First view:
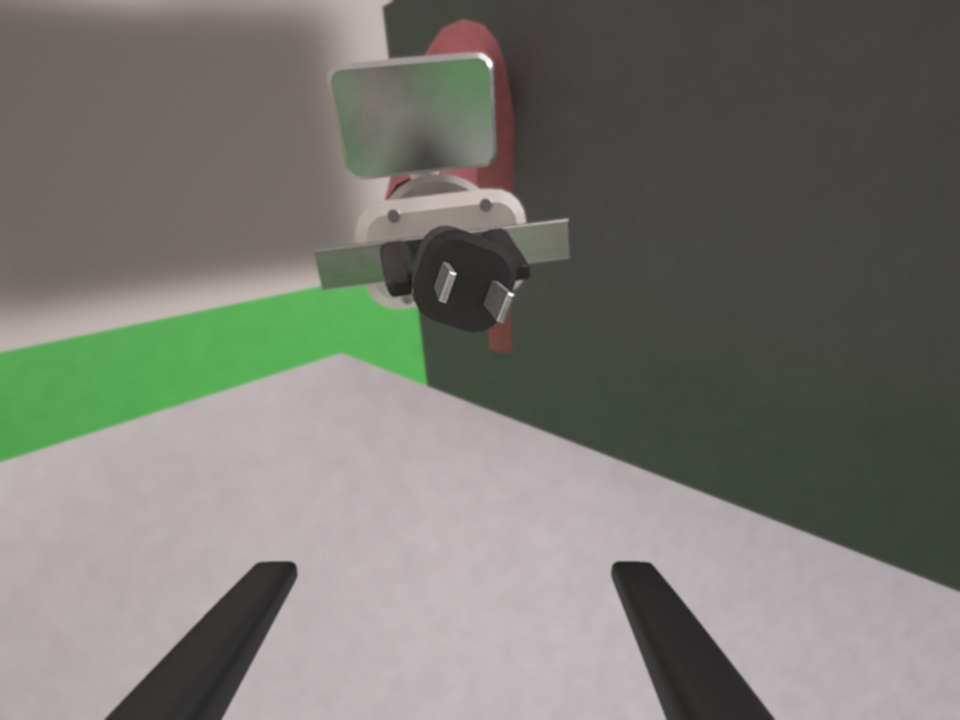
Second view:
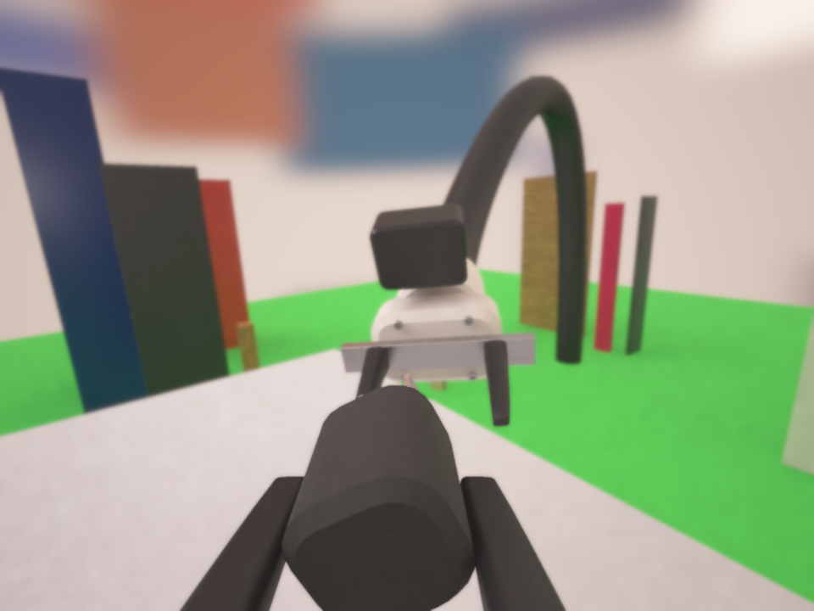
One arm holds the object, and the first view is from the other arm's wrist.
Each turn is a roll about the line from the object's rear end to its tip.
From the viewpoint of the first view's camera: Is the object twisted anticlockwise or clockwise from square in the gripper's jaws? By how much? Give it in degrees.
clockwise, 27.2°
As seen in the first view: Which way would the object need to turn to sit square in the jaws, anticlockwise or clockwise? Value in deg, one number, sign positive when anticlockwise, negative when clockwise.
27.2
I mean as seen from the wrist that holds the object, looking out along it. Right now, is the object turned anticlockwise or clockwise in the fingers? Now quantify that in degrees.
anticlockwise, 27.2°
